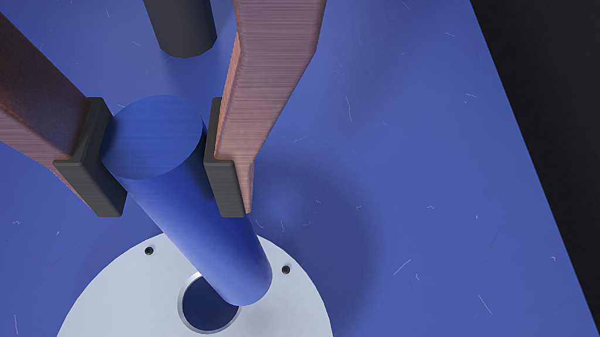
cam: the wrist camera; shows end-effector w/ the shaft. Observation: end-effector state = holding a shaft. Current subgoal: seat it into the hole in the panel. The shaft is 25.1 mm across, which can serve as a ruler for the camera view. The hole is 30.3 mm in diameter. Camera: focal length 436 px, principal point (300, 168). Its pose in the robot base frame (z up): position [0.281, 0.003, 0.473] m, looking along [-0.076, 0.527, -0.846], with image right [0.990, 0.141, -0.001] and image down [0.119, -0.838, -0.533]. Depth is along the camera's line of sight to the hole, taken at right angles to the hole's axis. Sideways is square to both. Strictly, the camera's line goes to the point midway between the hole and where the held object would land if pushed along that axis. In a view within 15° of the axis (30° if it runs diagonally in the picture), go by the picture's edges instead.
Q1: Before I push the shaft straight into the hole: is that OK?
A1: No. Tilt the shaft's top 5° right and 3° towards the camera, pivoting on its tip. Move the shaft 18.2 mm left and 12.5 mm away from the camera. Then slide it straight in.
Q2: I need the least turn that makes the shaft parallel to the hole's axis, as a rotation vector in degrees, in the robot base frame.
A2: [0, 6, 0]
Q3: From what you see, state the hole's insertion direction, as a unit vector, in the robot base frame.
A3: [0.00, 0.00, -1.00]
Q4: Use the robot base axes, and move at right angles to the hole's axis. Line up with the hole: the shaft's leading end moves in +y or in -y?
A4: -y
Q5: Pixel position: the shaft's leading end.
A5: (244, 277)
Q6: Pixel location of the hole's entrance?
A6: (210, 299)
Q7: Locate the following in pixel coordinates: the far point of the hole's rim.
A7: (199, 275)
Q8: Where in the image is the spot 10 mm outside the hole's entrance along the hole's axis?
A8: (207, 294)
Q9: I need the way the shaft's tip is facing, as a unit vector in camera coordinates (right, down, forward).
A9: [0.11, 0.54, 0.84]
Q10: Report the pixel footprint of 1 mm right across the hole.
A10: 2.0
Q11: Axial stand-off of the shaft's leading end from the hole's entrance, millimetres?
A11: 42.0 mm
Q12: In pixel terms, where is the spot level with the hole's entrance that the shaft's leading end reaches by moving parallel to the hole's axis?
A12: (252, 303)
